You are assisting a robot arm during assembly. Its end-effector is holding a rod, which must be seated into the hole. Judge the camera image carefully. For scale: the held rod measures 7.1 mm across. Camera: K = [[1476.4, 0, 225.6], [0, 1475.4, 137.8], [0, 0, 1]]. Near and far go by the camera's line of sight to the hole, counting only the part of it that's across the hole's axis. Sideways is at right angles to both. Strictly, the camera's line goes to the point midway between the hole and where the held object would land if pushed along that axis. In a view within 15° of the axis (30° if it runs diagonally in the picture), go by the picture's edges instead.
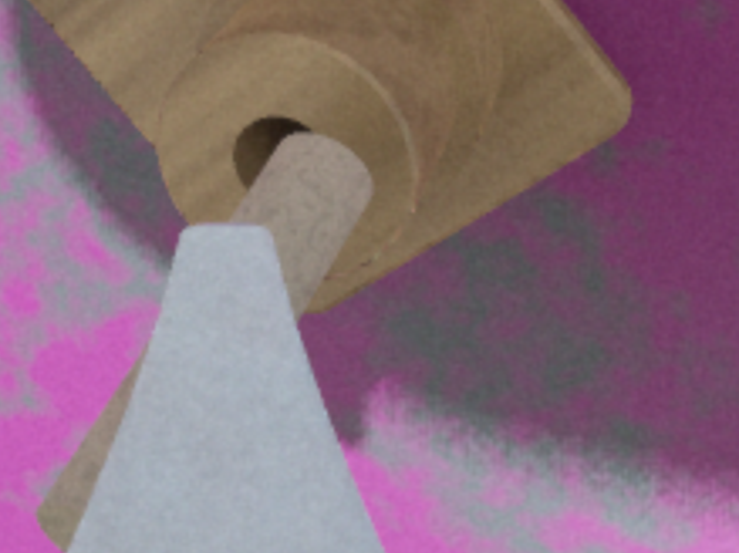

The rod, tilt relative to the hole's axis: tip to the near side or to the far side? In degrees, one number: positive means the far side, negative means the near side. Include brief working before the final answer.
Tip at [324, 172]
10 mm back along its center line: [257, 279]
If it were straight, that would be at [279, 241]
The difference has a component of 50.3 px to the far side
At about 13.17 px/mm, that's 50.3 / 13.17 = 3.8 mm
Its tail end leans asin(3.8 / 10) = 22° that way, so its tip points to the near side
Answer: -22

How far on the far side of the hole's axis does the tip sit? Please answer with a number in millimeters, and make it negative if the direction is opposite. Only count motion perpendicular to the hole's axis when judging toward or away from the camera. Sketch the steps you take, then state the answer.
Tip at [324, 172], hole at [281, 163]
Gap along the axis ≈ 5.0 mm
Pushed straight in, it lands at [344, 141]
Its miss has a component of 53.1 px to the near side
Scale that way ≈ 12.16 px/mm
Offset = 53.1 / 12.16 = 4.4 mm
Answer: -4.4

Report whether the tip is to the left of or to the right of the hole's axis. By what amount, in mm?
2.8 mm right
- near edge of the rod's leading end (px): [343, 145]
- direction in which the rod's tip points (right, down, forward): [0.46, -0.66, 0.58]
